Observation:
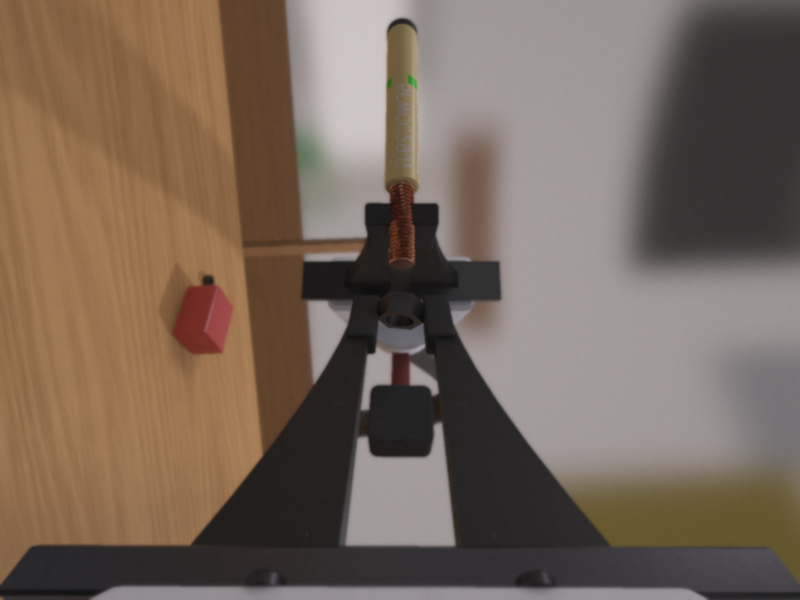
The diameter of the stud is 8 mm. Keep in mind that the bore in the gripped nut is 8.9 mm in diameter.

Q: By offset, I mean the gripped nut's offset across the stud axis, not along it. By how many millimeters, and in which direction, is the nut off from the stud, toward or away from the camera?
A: 12.4 mm away from the camera

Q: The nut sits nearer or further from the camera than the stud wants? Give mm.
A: Further, 12.4 mm.

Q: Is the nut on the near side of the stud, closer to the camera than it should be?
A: No

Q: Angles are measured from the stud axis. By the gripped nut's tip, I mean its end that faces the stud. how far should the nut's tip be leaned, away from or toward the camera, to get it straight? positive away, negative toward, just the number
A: -10°

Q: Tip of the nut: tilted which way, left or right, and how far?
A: 6° to the right

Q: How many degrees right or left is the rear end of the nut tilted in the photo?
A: 6° left.
